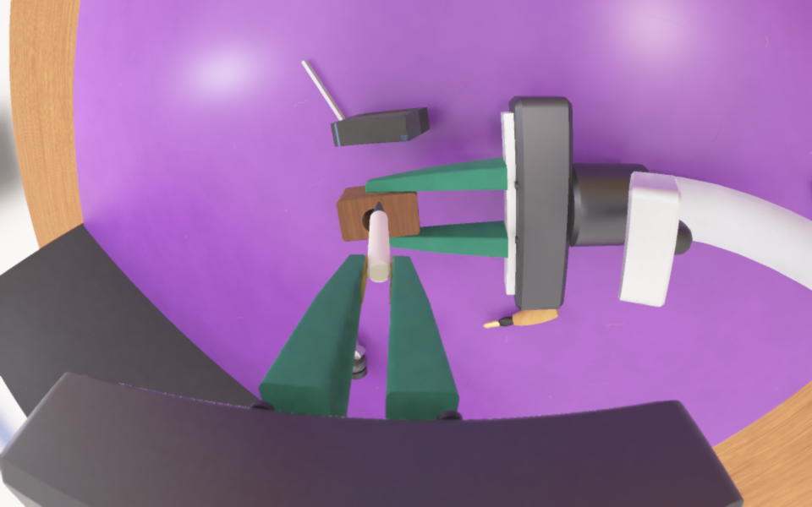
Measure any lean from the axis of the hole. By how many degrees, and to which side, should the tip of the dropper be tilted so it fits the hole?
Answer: 4° to the right

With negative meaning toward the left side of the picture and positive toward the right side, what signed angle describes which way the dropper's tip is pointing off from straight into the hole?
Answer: -4°

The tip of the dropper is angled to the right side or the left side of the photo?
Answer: It is angled to the left side.

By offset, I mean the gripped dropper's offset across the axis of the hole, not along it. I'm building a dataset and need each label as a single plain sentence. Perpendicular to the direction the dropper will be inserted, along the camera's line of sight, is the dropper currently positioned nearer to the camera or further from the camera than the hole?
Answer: It is positioned nearer to the camera.

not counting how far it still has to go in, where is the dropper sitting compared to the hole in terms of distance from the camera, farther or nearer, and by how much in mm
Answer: nearer, 12.5 mm

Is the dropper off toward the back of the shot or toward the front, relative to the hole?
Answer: Toward the front
